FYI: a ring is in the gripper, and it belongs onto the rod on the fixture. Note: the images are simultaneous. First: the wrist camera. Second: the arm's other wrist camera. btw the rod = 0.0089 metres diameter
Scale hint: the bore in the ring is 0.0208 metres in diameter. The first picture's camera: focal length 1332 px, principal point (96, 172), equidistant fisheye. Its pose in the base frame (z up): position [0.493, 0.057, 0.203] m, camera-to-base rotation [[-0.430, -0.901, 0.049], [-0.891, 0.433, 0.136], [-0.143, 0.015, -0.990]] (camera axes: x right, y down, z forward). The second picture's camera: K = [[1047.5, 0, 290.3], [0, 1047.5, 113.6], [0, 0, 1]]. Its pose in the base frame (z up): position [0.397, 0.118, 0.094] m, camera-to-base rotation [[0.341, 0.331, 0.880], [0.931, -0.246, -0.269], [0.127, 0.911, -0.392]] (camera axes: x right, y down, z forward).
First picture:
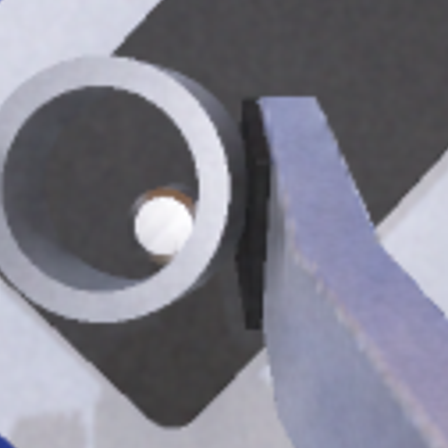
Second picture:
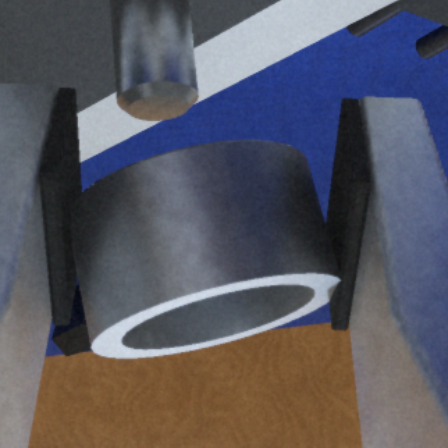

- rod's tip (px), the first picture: (163, 226)
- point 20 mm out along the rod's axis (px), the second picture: (174, 289)
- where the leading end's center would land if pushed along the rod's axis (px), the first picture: (141, 183)
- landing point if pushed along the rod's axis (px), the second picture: (183, 124)
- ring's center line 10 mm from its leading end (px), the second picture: (210, 278)
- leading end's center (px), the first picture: (133, 185)
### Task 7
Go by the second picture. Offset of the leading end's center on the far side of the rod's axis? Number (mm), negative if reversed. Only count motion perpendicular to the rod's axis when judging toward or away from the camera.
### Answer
5.0
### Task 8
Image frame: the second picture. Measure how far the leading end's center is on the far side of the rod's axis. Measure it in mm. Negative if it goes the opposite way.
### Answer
5.0
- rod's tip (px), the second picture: (158, 108)
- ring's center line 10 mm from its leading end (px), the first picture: (109, 188)
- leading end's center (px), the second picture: (189, 191)
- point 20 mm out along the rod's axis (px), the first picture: (145, 237)
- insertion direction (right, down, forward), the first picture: [0.14, -0.02, 0.99]
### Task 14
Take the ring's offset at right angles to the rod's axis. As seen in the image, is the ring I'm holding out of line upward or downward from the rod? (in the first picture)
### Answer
upward
